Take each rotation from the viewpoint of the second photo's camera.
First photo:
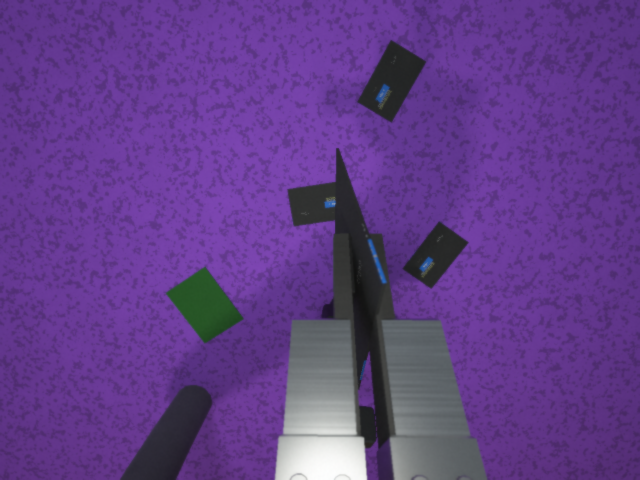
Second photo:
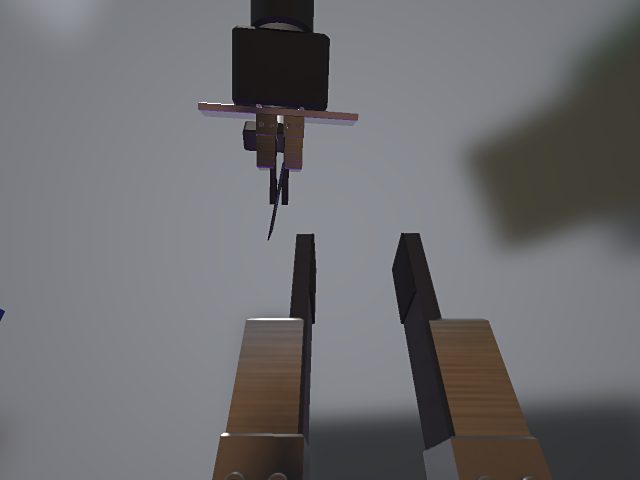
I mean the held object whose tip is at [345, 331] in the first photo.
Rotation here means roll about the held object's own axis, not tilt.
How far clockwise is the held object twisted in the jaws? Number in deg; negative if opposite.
10
